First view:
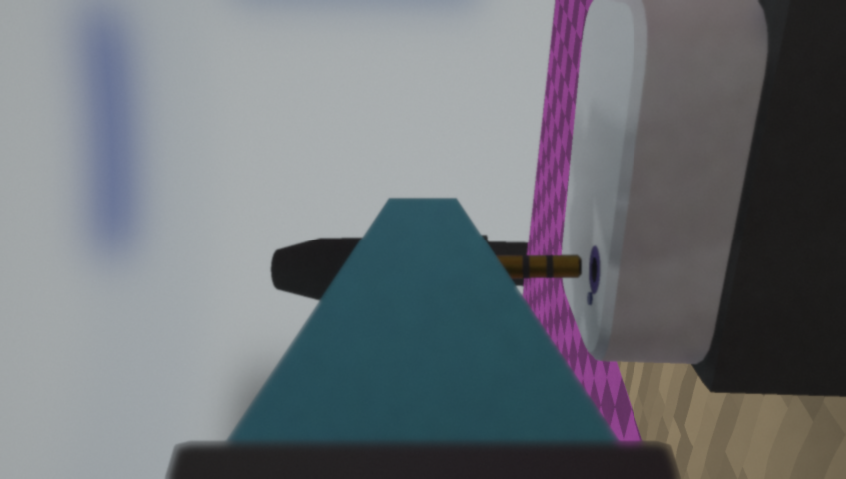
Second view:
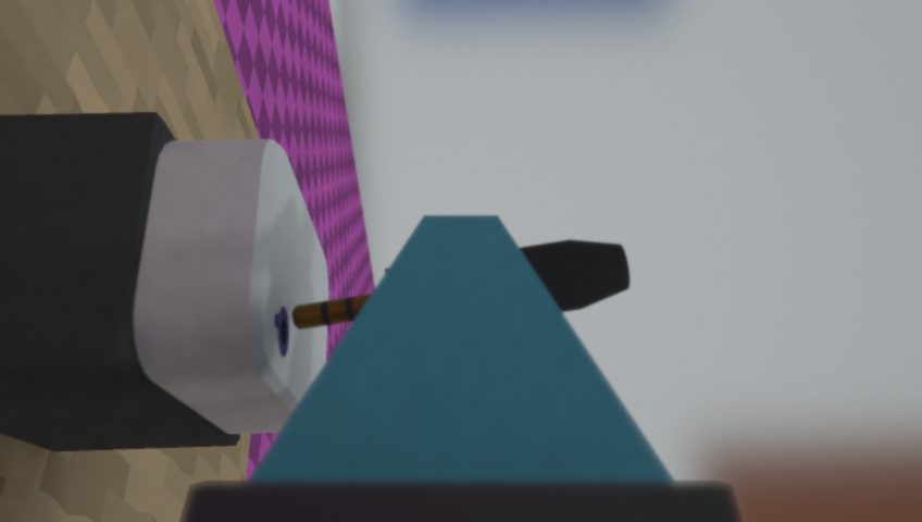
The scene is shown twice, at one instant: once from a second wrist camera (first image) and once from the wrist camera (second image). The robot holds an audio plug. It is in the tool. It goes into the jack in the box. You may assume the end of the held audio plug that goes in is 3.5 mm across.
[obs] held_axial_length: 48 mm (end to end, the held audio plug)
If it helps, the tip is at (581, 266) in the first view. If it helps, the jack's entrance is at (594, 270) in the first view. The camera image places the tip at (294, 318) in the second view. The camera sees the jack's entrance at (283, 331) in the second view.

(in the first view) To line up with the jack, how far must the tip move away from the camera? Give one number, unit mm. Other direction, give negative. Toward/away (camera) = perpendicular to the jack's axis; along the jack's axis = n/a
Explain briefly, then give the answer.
The first view: tip at (581, 266), jack at (594, 270)
The second view: tip at (294, 318), jack at (283, 331)
Let g be the gap along the axis, d the offset away from the first view's camera, and s the offset downward in the first view
s ≈ -0.5 mm
In the first view it looks 1.9 mm out along the axis: 0.97 g + 0.22 d = 1.9
In the second view it looks -1.9 mm across the axis (down is positive): -1.0 d + 0.08 s = -1.9
Solving: g = 1.5 mm, d = 1.9 mm
=> -1.9
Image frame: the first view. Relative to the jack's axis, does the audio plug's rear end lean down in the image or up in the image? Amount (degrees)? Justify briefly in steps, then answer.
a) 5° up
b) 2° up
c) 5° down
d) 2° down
Tip at (581, 266)
30 mm back along its center line: (385, 268)
If it were straight, that would be at (381, 261)
The difference has a component of 7.4 px down in the image
At about 6.5 px/mm, that's 7.4 / 6.5 = 1.1 mm
Its rear end leans asin(1.1 / 30) = 2° that way, so its tip points up in the image
=> d
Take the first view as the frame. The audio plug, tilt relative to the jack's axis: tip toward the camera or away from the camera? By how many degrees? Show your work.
If it were straight, the audio plug would be seen about 78° from end-on
It's seen about 85° from end-on
Its rear end leans 85 - 78 = 7° away from the camera, so its tip points toward the camera
=> toward, 7°
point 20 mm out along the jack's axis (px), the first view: (458, 266)
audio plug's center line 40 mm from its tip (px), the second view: (571, 274)
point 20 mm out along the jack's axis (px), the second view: (424, 327)
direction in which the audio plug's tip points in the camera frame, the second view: [-0.99, 0.15, 0.01]
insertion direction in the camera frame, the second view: [-1.00, 0.03, -0.03]
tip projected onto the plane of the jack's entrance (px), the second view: (283, 318)
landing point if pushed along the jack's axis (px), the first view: (591, 266)
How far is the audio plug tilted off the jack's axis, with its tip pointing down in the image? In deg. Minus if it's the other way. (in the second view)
7
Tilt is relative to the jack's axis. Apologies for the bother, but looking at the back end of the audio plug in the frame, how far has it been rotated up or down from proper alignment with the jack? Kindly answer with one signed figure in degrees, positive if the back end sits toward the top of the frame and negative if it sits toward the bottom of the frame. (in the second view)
+7°
